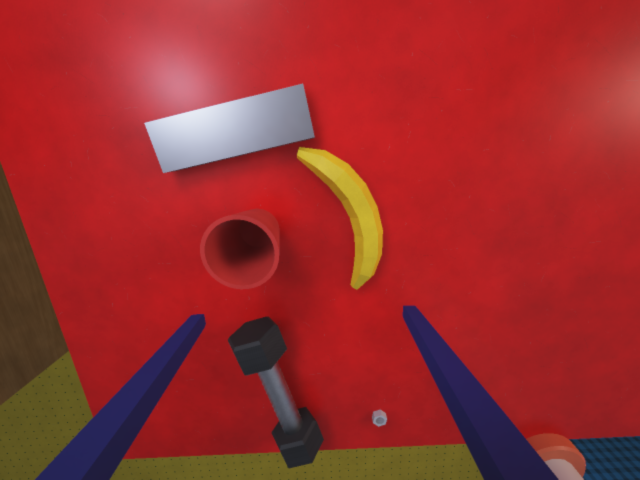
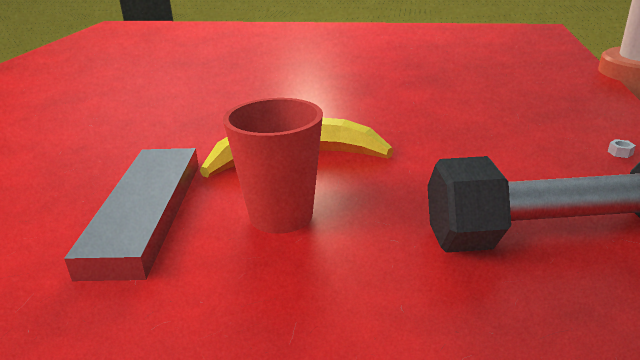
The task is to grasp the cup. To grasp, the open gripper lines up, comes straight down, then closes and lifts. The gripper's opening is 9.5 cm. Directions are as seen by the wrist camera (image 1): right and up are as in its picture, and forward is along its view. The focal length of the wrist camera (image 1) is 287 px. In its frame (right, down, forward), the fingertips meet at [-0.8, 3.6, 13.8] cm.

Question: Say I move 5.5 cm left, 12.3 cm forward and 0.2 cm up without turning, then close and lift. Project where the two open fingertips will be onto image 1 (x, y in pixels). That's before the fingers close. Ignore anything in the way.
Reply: [199, 279] and [303, 275]

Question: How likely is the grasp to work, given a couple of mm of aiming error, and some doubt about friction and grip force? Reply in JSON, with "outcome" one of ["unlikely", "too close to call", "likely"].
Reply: {"outcome": "unlikely"}

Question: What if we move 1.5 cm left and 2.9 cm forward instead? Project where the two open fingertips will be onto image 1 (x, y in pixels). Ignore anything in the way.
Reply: [199, 305] and [363, 298]

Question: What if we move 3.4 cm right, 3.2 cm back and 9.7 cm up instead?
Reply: [262, 79] and [521, 68]

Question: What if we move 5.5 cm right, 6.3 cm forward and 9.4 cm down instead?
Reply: [319, 429] and [455, 423]

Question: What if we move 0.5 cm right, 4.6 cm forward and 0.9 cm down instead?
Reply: [242, 313] and [390, 307]
